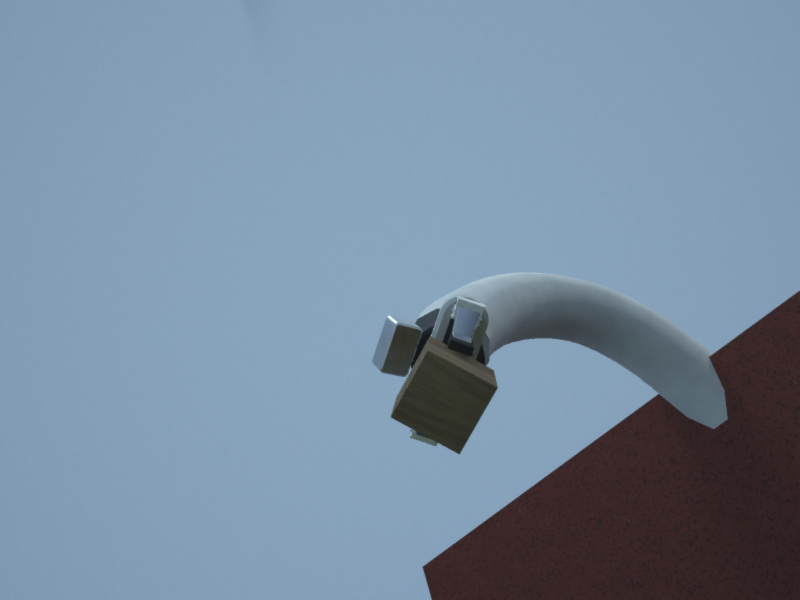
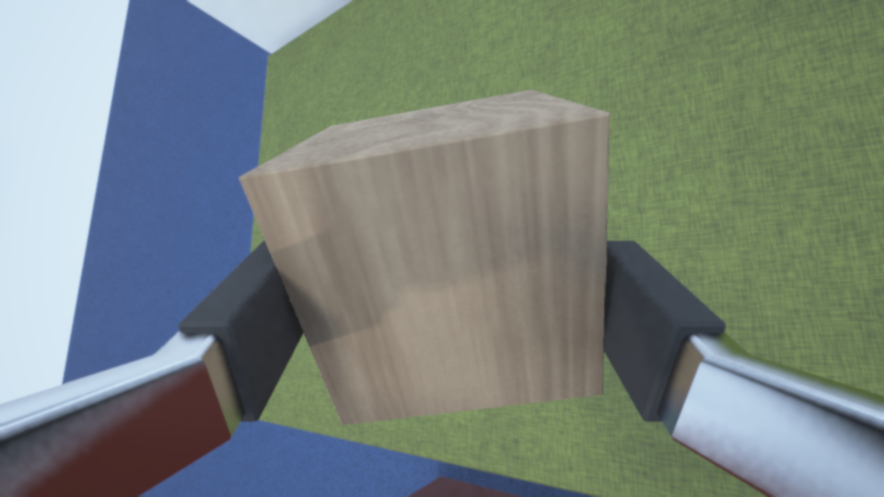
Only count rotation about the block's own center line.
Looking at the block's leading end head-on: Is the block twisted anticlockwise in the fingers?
no
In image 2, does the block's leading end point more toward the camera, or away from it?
away
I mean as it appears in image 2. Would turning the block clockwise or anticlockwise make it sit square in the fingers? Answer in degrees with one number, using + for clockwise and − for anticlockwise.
+10
